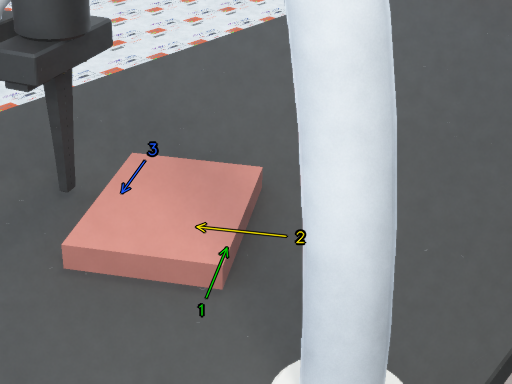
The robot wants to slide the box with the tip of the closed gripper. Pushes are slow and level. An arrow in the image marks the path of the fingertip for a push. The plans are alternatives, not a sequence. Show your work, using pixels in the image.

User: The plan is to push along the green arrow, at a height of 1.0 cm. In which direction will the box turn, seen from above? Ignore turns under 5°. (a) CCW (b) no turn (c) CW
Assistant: Center of mass: [172, 213]
Path: [206, 297] to [226, 248]
Looking along the push, its line passes 5.9 cm right of the center of mass.
Pushing on the right turns it counterclockwise.
Answer: a

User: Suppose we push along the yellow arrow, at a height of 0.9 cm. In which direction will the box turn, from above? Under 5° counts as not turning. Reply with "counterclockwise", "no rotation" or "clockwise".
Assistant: Center of mass: [172, 213]
Path: [286, 236] to [197, 226]
Looking along the push, its line passes 1.5 cm left of the center of mass.
Pushing on the left turns it clockwise.
Answer: clockwise
